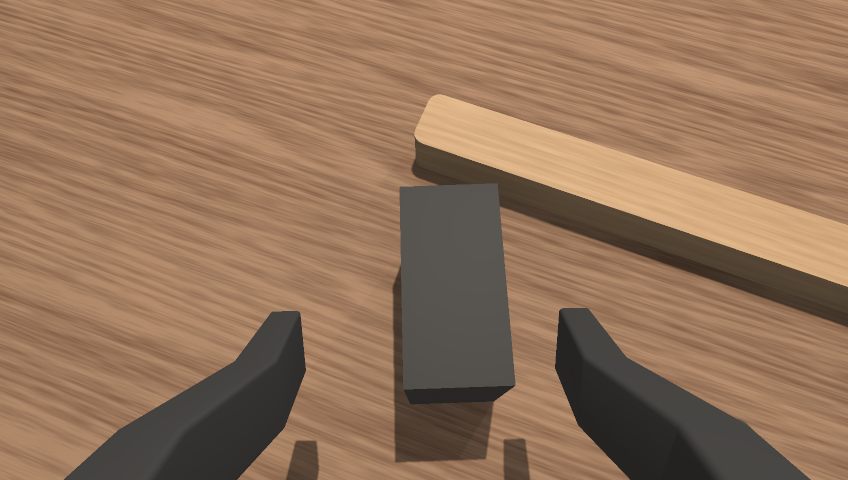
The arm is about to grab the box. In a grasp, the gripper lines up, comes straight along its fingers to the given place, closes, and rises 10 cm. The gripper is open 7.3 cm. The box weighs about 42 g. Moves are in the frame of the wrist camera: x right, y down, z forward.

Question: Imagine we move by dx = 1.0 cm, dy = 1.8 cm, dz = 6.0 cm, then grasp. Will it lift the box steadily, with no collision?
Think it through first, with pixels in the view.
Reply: Open fingertips: [360, 360] and [544, 358]
Their height above the table: 2.6 cm
Way in: clear.
The fingers overlap it by 3.6 cm from their tips.
Width at the pads: 3.5 cm
Once gripped, the pads press on it head-on.
Weight: about 42 g
Center of mass: [450, 302]
The pads can hold that.
Answer: Yes.

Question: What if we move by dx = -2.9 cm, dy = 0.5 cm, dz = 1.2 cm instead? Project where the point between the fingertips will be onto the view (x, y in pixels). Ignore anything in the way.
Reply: [335, 348]

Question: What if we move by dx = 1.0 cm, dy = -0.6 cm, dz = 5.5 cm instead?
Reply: [453, 299]

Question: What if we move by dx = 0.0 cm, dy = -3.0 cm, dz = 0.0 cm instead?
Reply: [429, 235]
